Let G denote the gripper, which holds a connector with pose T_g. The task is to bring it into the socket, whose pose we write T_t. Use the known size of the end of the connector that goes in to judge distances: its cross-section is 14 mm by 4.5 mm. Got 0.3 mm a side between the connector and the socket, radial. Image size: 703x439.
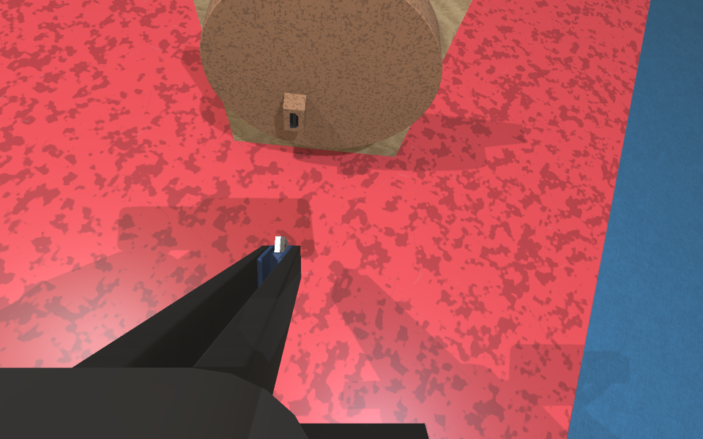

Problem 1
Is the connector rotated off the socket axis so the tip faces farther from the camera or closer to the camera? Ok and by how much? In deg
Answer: 4° closer
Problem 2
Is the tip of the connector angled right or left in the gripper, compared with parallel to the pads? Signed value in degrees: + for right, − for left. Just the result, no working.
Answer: 0
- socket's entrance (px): x=294, y=121
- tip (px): x=282, y=239
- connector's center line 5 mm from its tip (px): x=281, y=248
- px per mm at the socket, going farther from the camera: 1.0
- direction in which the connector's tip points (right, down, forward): [0.00, -0.95, 0.31]
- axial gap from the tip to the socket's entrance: 7.4 cm
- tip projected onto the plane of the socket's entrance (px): x=295, y=121
